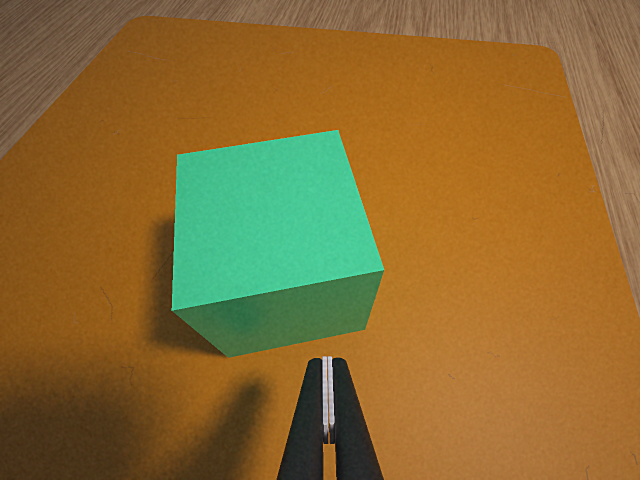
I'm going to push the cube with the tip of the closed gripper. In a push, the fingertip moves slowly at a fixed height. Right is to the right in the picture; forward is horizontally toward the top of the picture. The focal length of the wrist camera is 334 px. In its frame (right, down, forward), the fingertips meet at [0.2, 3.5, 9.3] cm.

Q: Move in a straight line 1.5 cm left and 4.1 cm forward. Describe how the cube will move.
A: It slides along with almost no turn.
